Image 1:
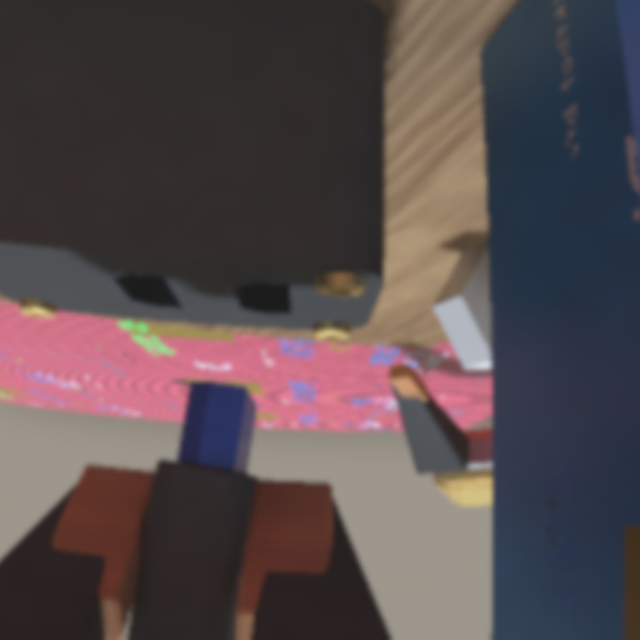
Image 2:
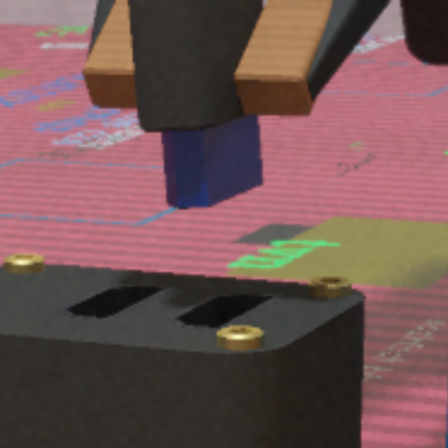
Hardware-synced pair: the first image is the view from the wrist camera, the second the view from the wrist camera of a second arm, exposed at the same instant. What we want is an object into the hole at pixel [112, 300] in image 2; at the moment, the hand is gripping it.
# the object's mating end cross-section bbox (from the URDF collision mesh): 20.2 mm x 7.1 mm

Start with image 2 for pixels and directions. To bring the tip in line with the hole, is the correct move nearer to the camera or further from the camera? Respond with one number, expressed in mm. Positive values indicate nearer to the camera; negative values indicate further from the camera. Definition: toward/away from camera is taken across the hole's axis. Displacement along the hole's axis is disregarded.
+0.7
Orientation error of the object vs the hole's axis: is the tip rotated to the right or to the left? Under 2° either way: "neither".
Right
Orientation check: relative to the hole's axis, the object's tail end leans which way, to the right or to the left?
Left
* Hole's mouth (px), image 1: (148, 291)
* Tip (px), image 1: (225, 391)
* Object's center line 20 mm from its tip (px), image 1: (200, 543)
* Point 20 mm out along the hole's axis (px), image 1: (135, 434)
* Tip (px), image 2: (212, 197)
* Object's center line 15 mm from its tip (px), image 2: (203, 82)
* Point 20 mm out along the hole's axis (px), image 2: (111, 151)
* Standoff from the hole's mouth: 13.7 mm
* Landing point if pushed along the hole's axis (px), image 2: (211, 299)
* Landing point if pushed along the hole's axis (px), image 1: (231, 288)
